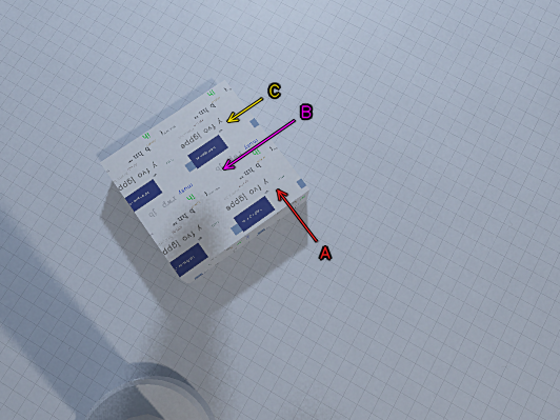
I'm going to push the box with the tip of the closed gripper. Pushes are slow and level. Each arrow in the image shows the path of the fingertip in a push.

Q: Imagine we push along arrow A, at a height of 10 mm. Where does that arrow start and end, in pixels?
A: From [316, 240] to [278, 190]

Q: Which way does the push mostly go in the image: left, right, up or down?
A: up

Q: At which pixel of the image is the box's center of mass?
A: [206, 181]

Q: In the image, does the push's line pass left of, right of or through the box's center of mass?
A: Right of it

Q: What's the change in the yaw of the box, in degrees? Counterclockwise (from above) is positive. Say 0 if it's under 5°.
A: 13
